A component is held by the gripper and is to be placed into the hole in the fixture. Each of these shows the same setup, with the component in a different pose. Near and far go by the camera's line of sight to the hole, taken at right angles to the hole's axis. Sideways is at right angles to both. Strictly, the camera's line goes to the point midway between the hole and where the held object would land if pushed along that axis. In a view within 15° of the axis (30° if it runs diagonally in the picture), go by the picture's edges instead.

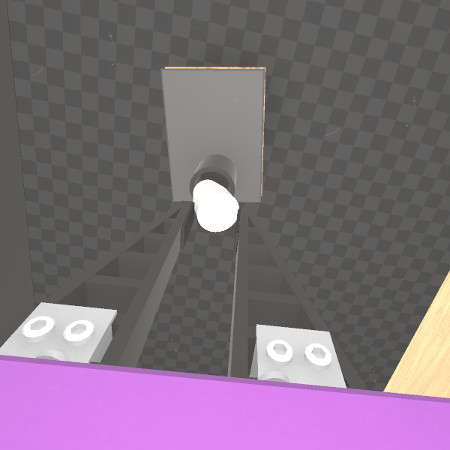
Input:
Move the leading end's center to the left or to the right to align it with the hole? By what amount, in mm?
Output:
Right, 2.1 mm
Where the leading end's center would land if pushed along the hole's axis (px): [208, 187]
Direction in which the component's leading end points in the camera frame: [-0.32, -0.42, 0.85]

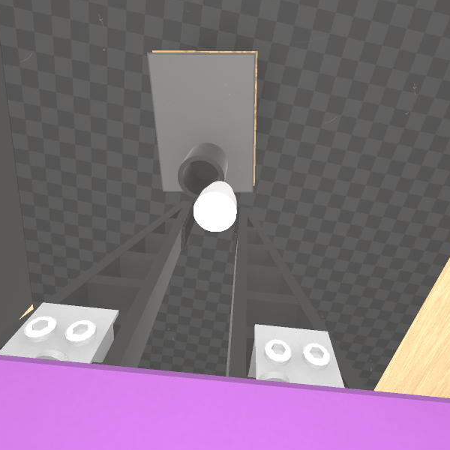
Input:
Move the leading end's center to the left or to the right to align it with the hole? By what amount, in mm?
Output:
Left, 11.1 mm
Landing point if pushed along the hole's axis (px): [220, 191]
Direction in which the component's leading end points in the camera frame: [0.02, -0.38, 0.92]

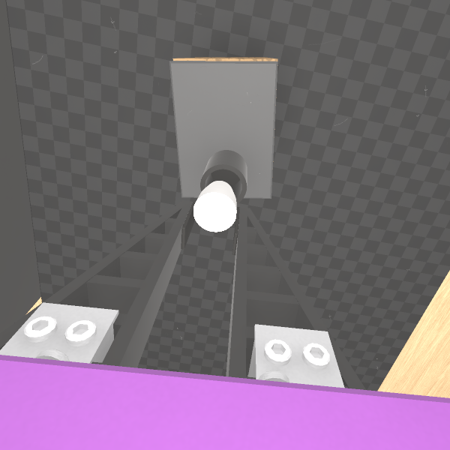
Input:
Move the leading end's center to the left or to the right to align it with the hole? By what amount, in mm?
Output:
Right, 1.2 mm
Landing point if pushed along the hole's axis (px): [220, 190]
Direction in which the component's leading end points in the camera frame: [0.02, -0.40, 0.92]

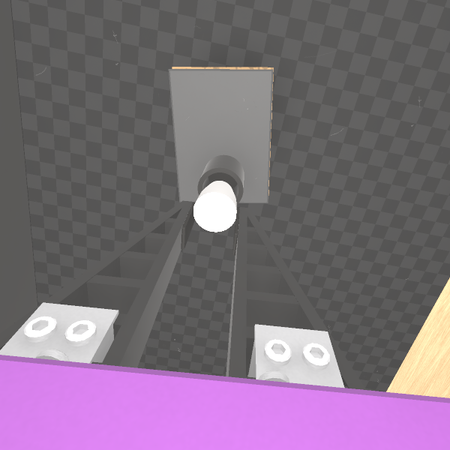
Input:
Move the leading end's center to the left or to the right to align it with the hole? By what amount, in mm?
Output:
0.0 mm
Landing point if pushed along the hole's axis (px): [220, 189]
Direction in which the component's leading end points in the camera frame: [0.02, -0.40, 0.92]

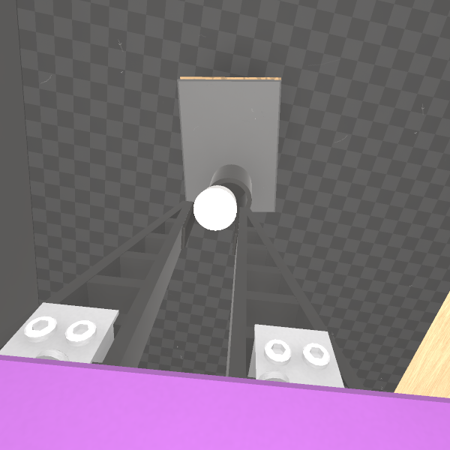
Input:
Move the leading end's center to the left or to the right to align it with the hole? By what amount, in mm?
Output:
Right, 4.6 mm
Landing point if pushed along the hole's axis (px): [220, 197]
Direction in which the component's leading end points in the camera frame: [0.01, -0.21, 0.98]

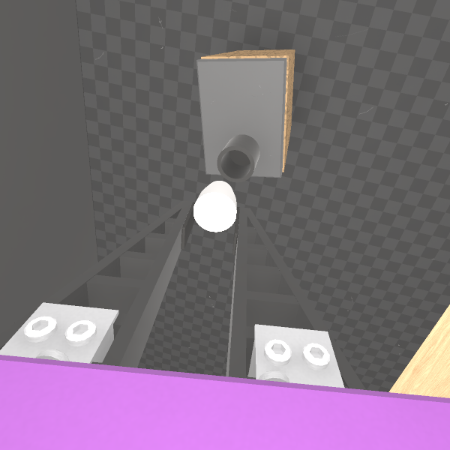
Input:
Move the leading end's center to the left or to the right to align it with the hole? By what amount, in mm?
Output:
Right, 0.1 mm
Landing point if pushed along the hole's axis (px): [235, 164]
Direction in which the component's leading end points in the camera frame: [0.02, -0.40, 0.92]
